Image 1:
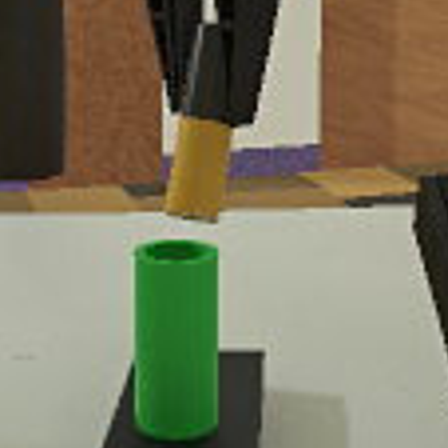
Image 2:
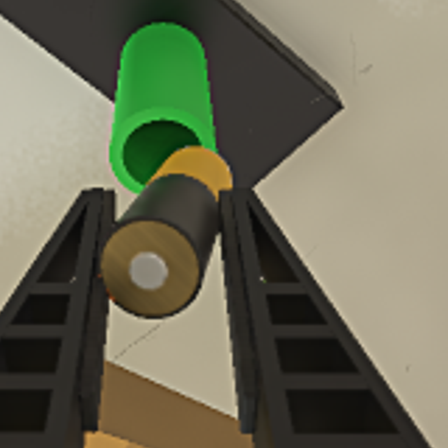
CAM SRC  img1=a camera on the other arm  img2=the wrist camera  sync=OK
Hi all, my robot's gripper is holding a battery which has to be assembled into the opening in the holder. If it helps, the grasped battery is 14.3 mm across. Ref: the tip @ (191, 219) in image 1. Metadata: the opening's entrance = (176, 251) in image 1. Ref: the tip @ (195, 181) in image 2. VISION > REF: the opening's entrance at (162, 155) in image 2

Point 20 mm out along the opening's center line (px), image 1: (176, 177)
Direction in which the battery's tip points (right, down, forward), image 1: [-0.17, 0.97, -0.16]
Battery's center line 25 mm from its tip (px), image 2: (177, 216)
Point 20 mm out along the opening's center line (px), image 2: (162, 210)
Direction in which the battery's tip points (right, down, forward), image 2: [0.18, -0.17, 0.97]
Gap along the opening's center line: 10 mm
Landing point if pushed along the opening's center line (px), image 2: (193, 155)
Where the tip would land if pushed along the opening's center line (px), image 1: (191, 257)

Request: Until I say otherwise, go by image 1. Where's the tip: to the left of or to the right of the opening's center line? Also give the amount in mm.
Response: Right, 4 mm

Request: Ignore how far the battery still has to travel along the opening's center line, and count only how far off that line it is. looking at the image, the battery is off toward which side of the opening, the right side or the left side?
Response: the right side

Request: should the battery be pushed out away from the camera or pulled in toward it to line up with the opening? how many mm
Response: pushed out away from the camera, 5 mm

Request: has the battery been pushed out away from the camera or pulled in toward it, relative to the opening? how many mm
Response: pulled in toward the camera, 5 mm

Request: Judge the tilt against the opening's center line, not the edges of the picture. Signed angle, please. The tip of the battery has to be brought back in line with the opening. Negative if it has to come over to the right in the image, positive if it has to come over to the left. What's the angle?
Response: -9.5°

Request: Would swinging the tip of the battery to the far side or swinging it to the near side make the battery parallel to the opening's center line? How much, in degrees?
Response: Far side, 19.0 degrees

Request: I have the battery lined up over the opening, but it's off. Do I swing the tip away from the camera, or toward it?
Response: Away from the camera.
